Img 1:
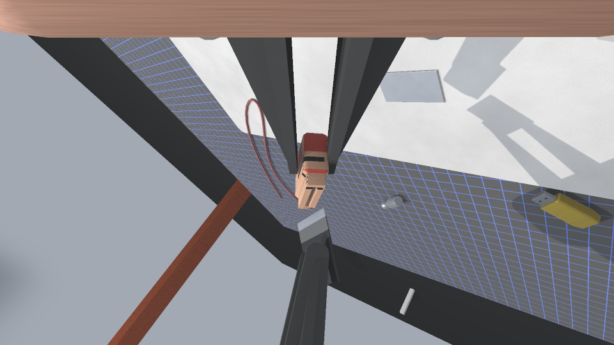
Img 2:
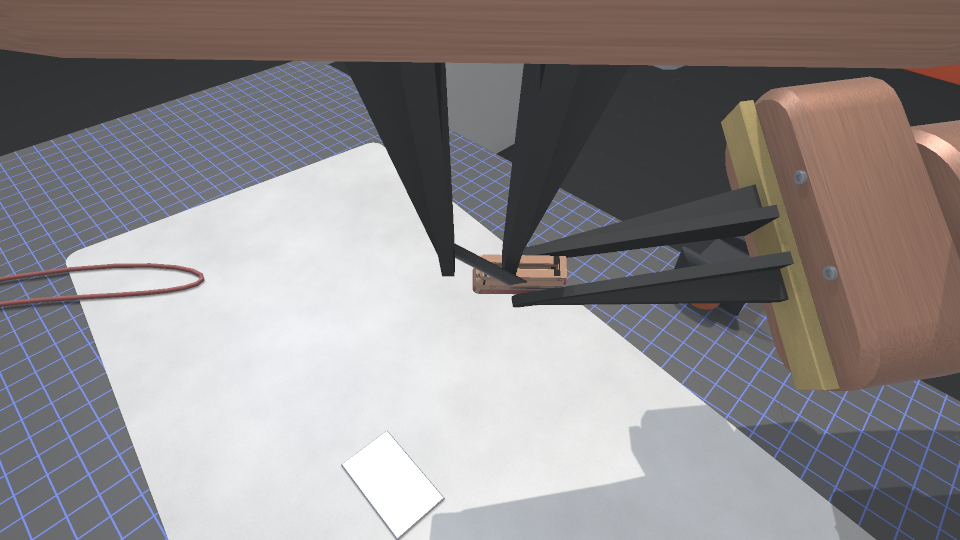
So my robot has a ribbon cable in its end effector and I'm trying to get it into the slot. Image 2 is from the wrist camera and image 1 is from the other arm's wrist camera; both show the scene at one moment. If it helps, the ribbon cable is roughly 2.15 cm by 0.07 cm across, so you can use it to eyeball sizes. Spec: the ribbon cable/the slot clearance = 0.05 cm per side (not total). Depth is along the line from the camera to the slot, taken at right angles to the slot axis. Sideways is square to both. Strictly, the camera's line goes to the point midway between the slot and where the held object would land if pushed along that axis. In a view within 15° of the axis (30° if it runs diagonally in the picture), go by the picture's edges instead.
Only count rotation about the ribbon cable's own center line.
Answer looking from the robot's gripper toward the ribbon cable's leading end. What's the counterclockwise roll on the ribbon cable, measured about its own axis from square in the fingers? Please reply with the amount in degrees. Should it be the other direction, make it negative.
-27
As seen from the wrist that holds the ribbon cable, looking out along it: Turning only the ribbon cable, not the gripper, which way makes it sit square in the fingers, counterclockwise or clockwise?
counterclockwise
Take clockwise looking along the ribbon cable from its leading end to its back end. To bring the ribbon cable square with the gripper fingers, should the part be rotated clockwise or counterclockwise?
clockwise
